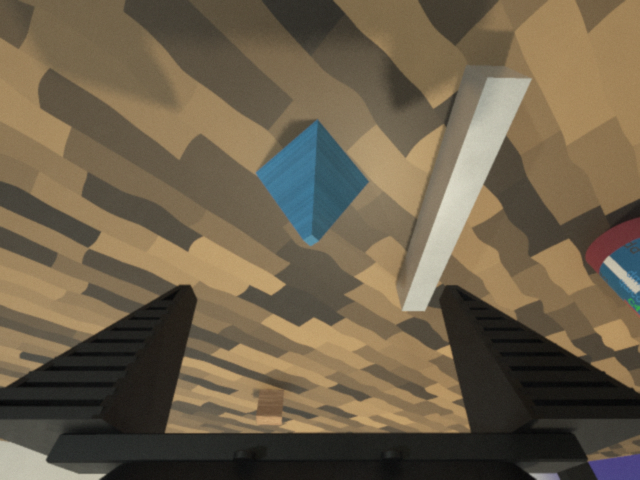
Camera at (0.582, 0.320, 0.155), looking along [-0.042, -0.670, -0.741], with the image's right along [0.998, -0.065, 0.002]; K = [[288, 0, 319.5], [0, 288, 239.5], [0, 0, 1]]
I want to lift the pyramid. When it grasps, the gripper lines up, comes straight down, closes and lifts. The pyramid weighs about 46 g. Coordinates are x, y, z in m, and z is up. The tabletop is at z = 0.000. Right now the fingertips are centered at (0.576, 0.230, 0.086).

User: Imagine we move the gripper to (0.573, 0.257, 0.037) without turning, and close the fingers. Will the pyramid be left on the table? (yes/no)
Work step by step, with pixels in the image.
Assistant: Open fingertips: (200, 169) and (414, 169)
Their height above the table: 0.037 m
Way in: clear.
Between the pads: nothing. They close 0.006 m to the side of it.
Answer: yes
